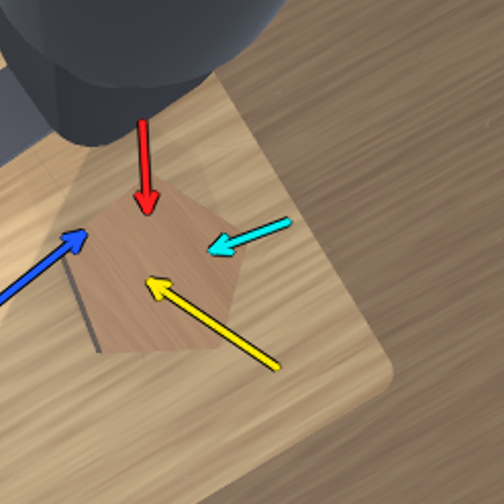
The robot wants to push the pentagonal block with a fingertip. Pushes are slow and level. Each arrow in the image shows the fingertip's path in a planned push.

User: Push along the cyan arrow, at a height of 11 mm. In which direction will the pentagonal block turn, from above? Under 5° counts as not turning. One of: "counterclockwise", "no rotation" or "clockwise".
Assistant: no rotation
